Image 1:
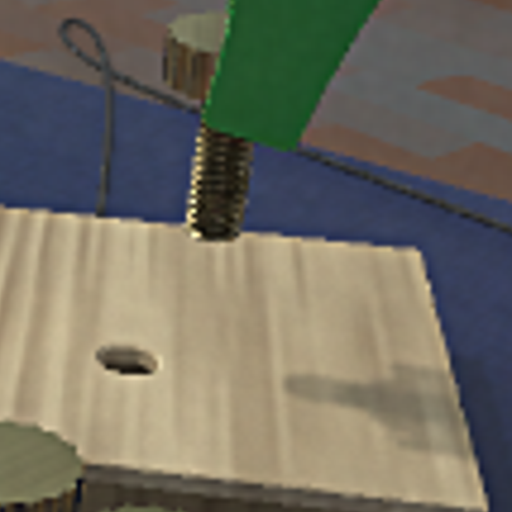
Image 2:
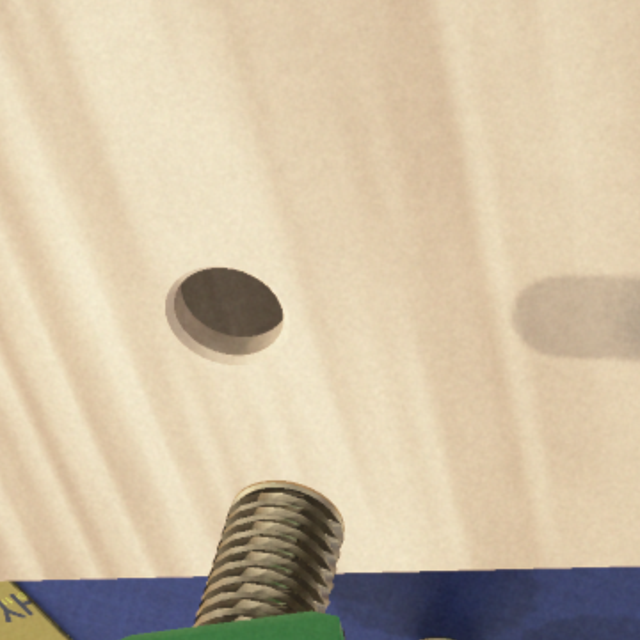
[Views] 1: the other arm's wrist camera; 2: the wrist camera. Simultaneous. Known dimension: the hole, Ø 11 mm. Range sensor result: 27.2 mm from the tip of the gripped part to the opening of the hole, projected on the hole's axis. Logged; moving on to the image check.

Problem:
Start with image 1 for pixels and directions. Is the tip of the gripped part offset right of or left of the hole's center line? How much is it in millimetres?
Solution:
right, 11.3 mm

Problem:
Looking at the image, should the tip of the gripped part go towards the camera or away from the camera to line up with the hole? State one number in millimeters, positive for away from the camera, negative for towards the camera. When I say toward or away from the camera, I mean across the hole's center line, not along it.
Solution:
0.1
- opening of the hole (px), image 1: (129, 358)
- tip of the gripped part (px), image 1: (213, 231)
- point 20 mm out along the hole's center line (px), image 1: (143, 260)
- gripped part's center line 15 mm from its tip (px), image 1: (224, 151)
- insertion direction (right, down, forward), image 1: [-0.05, 0.85, 0.53]
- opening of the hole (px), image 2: (226, 317)
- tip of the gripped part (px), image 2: (287, 518)
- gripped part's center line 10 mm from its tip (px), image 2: (262, 612)
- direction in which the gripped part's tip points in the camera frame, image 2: [0.21, -0.67, 0.71]
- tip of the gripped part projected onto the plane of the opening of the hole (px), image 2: (339, 313)
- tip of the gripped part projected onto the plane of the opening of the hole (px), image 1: (191, 367)
